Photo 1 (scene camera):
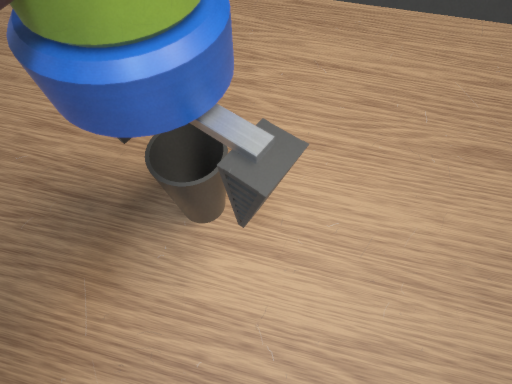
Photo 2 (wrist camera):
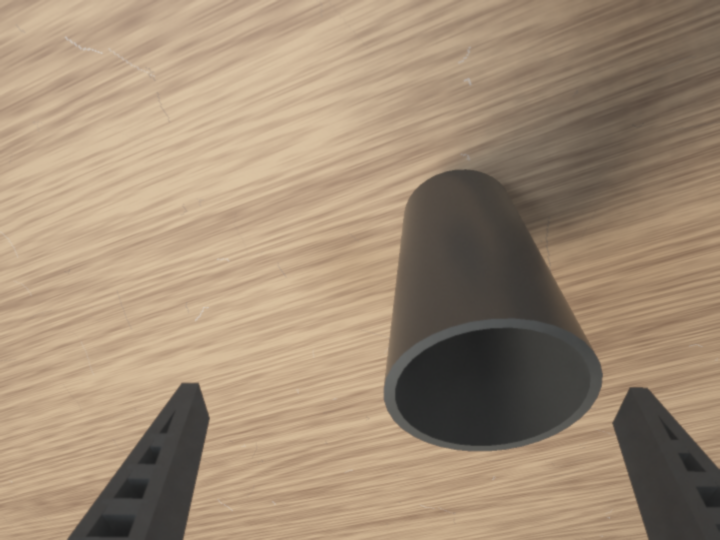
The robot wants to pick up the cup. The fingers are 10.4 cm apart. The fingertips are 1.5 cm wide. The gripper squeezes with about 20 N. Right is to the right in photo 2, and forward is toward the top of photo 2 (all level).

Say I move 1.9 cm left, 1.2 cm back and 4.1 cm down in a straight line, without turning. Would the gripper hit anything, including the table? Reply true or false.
true
